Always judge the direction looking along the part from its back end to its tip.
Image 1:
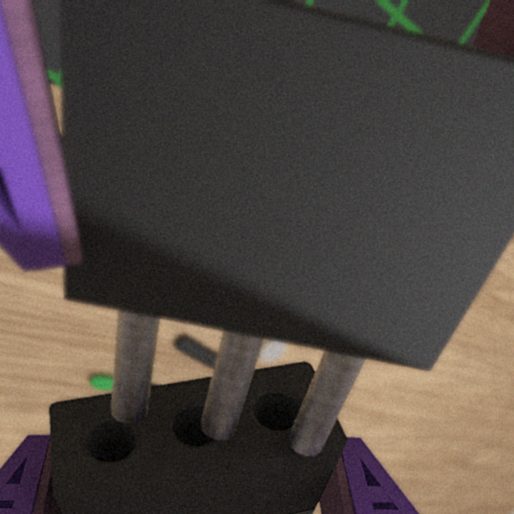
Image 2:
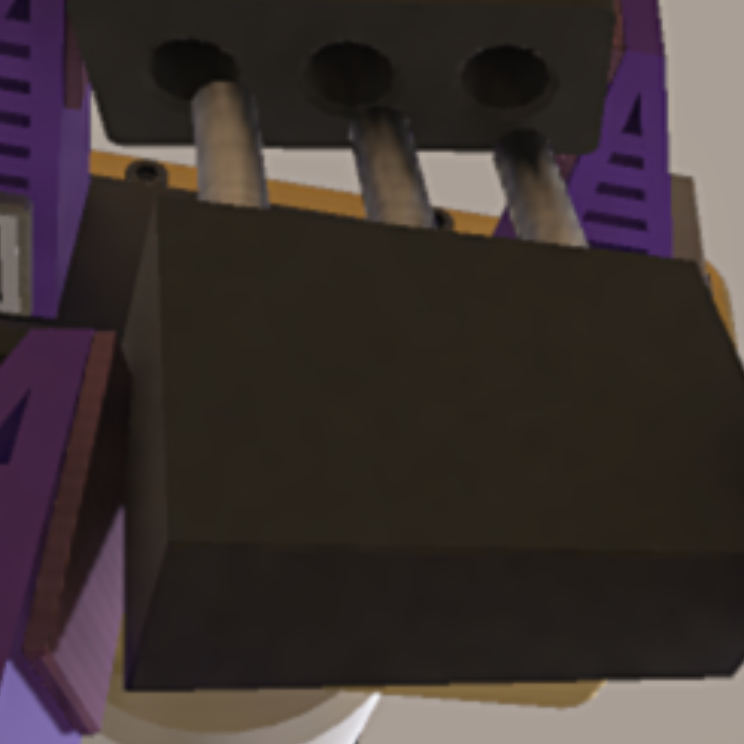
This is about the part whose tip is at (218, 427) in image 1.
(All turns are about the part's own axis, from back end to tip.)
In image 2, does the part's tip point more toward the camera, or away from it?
Away
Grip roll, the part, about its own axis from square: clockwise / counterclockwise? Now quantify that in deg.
Clockwise, 18°
